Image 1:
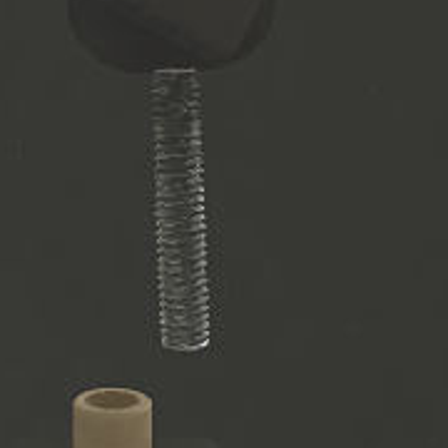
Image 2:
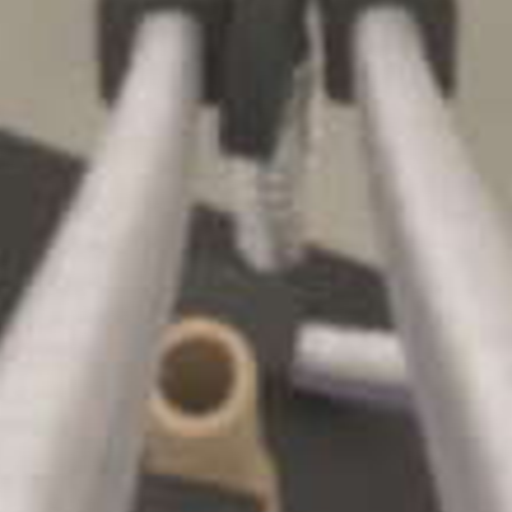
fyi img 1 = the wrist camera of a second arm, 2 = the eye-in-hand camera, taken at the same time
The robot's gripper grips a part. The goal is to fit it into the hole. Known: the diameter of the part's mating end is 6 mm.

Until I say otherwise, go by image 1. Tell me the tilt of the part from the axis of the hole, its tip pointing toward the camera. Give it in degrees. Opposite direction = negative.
-2

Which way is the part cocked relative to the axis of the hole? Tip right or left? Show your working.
Tip at (185, 344)
30 mm back along its center line: (175, 99)
If it were straight, that would be at (187, 98)
The difference has a component of 12.3 px left
At about 8.47 px/mm, that's 12.3 / 8.47 = 1.5 mm
Its rear end leans asin(1.5 / 30) = 3° that way, so its tip points right
Answer: Right

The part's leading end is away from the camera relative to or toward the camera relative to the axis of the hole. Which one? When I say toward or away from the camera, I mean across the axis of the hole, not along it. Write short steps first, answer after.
Image 1: tip at (185, 344), hole at (112, 400)
Image 2: tip at (274, 239), hole at (197, 375)
Let g be the gap along the axis, d the offset away from image 1's camera, and s the offset to the right in image 1
s ≈ 9.1 mm
In image 1 it looks 6.7 mm out along the axis: 0.94 g + 0.33 d - 0.01 s = 6.7
In image 2 it looks 7.7 mm across the axis (right is positive): -0.94 d + 0.34 s = 7.7
Solving: g = 8.9 mm, d = -4.9 mm
Answer: Toward

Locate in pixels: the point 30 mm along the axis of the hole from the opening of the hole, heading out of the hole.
(112, 168)

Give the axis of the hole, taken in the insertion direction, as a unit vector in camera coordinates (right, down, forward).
[0.00, 0.99, 0.14]

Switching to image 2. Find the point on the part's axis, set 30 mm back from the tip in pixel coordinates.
(277, 68)

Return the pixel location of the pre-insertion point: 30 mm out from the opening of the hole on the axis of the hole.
(182, 205)

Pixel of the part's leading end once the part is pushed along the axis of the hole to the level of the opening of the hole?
(275, 286)

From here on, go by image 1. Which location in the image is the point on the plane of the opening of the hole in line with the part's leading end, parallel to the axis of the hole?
(184, 413)

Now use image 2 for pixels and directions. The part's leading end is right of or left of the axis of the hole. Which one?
Right

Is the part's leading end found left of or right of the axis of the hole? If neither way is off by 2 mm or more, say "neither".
Right
